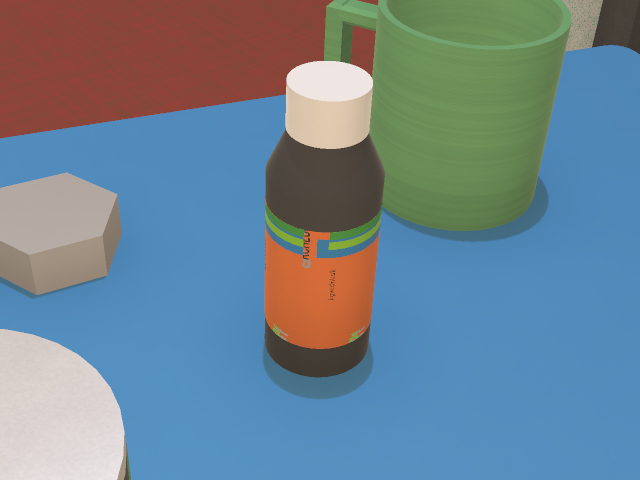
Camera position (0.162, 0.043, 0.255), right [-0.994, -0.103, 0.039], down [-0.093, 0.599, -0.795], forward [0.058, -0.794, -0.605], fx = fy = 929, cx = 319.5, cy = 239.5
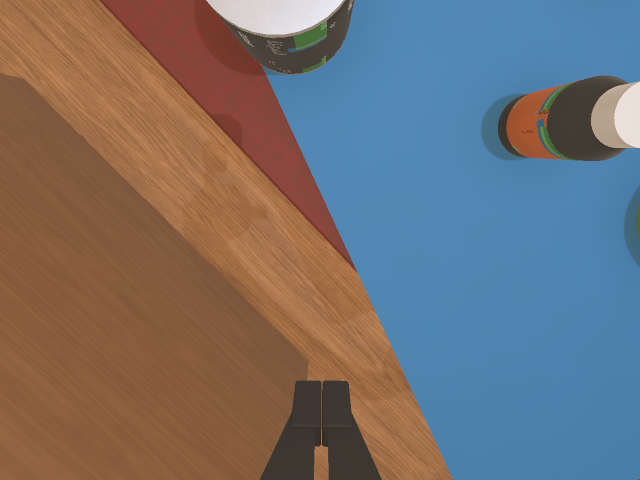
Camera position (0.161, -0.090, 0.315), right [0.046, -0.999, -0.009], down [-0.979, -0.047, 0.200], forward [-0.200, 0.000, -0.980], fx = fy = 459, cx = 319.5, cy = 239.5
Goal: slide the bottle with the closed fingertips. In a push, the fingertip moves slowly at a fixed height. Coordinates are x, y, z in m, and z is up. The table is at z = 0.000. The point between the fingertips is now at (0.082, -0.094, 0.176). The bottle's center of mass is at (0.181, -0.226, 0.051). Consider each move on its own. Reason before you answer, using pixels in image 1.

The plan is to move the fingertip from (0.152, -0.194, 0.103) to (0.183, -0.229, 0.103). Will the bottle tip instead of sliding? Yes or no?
Center of mass: (321, 237)
Path: (414, 171) to (321, 105)
The push is 0.103 m up, and the edge of the base is 0.021 m past the center of mass.
Tipping takes table friction over about 0.2, and most tables have more.
Answer: Yes

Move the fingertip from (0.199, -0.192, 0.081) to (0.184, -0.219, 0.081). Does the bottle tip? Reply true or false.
Center of mass: (321, 237)
Path: (256, 221) to (312, 177)
The push is 0.081 m up, and the edge of the base is 0.021 m past the center of mass.
Tipping takes table friction over about 0.3, and most tables have more.
Answer: true
